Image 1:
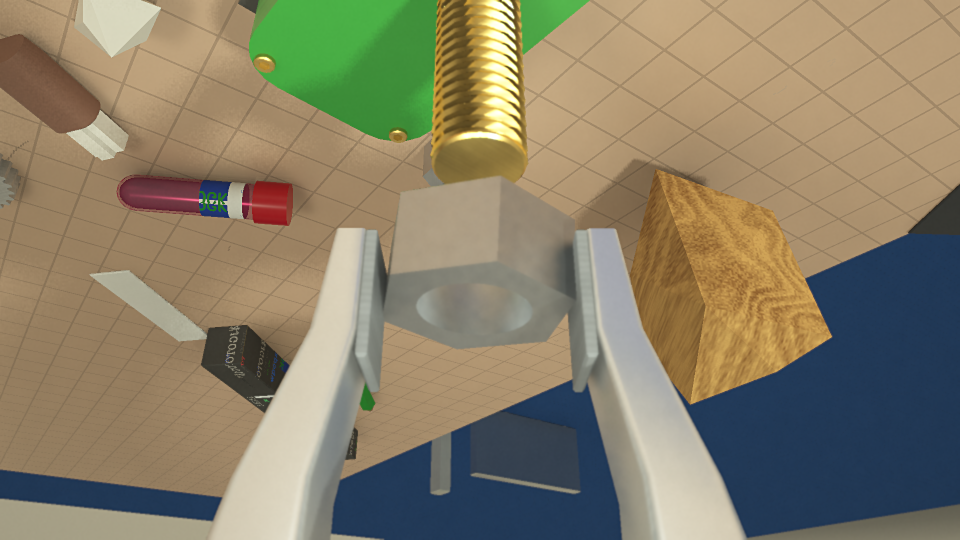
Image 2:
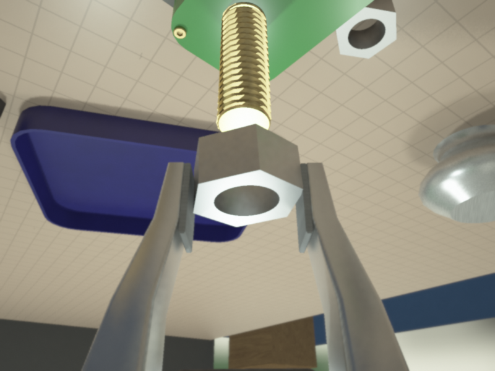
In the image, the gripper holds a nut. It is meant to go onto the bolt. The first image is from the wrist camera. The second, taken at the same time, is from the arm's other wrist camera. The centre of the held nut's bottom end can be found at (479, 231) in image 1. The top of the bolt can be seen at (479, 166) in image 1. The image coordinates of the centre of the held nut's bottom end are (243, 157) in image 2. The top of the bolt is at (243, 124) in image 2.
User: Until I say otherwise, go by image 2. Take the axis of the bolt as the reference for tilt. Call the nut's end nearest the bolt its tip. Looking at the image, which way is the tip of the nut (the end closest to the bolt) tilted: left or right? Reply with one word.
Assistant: left

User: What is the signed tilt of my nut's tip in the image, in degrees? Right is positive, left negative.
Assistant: -3°

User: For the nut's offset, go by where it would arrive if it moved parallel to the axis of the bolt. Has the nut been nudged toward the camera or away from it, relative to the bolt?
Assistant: Toward it

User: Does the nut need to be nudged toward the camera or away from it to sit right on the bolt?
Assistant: Away from it

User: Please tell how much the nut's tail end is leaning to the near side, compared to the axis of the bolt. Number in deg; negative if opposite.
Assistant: 1
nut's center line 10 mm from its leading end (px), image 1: (475, 288)
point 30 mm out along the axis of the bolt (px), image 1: (479, 337)
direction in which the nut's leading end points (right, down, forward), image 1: [0.05, -0.87, 0.49]
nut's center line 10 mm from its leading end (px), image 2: (245, 189)
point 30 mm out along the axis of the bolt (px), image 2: (243, 219)
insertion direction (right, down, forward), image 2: [0.00, -0.87, 0.50]
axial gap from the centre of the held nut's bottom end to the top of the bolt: 12 mm
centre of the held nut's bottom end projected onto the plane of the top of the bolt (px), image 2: (244, 123)
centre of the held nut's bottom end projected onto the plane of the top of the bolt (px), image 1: (479, 169)

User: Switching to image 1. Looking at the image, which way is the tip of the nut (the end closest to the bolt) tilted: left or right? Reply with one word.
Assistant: right

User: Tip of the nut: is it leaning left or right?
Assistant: Right.
